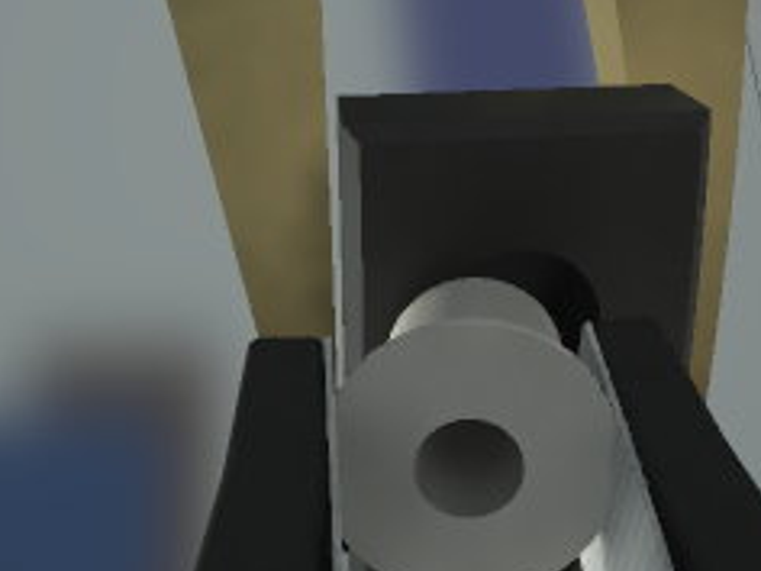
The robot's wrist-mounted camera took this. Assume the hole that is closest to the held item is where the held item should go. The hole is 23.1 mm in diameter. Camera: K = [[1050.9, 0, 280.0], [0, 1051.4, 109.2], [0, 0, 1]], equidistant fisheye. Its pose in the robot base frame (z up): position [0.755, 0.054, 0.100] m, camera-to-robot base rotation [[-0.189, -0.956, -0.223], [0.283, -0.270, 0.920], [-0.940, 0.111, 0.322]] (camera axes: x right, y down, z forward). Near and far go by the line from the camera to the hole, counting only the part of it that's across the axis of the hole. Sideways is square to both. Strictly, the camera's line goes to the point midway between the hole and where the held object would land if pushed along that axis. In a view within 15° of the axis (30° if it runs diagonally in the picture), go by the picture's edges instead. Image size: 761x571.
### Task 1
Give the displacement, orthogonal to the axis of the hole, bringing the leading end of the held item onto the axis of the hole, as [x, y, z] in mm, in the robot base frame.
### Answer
[1.1, 1.8, -6.4]
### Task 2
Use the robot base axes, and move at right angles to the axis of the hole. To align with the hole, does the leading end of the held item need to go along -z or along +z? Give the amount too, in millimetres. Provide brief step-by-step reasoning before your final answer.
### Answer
Move right ≈ 6.7 mm, along [0.22, 0.27, -0.94]
Move farther from the camera ≈ 0.4 mm, along [-0.98, 0.06, -0.21]
z: 6.7 × -0.94 + 0.4 × -0.21 = -6.4 mm
So: 6.4 mm -z
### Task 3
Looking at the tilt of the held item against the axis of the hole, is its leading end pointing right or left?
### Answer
right
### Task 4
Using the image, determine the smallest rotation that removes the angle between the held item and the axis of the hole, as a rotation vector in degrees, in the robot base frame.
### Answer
[9, 2, -8]
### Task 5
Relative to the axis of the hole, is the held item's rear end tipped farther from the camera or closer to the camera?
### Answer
closer
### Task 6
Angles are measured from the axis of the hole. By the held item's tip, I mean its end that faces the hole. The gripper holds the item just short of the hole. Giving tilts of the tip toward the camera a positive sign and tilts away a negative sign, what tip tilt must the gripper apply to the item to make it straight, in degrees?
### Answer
+11°
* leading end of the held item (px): (474, 363)
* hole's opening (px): (516, 330)
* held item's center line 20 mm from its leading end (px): (471, 423)
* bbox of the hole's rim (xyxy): [431, 249, 600, 406]
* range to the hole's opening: 14.1 cm
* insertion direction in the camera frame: [0.01, -0.23, 0.97]
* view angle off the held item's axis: 20 degrees
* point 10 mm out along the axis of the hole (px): (532, 364)
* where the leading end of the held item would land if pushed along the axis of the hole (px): (468, 347)
